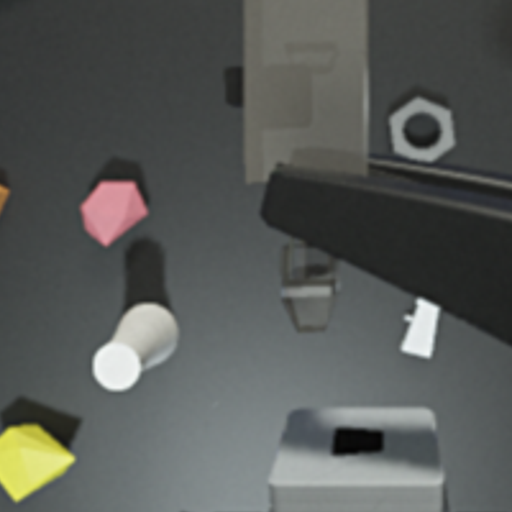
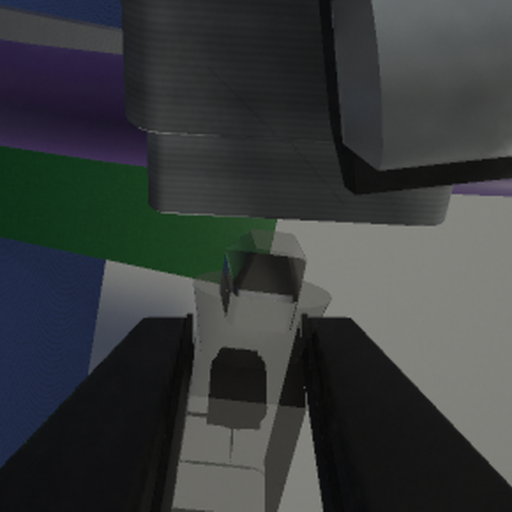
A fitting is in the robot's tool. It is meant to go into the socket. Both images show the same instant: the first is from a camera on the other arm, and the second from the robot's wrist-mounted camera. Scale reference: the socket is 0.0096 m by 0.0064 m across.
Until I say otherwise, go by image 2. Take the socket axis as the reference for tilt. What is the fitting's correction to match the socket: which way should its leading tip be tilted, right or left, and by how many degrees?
Left, 5.2 degrees
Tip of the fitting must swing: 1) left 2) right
1
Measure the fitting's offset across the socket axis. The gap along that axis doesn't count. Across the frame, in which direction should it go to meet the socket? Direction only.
right
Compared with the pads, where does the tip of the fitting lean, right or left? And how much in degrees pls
Right, 8.4°
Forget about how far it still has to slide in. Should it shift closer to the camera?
Yes
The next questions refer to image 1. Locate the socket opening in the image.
(358,440)
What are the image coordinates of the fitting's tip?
(312,329)
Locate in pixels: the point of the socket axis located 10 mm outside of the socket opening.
(357,364)
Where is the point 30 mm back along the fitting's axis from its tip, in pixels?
(309,76)
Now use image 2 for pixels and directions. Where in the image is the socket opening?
(290,153)
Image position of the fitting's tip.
(273,240)
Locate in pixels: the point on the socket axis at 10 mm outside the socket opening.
(281,240)
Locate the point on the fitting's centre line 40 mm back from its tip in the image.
(224,470)
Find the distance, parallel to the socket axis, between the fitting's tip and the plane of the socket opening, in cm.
1.44 cm
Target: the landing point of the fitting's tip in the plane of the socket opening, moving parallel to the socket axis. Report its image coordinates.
(283,124)
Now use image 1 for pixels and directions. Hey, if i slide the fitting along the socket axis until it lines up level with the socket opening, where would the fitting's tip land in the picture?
(316,439)
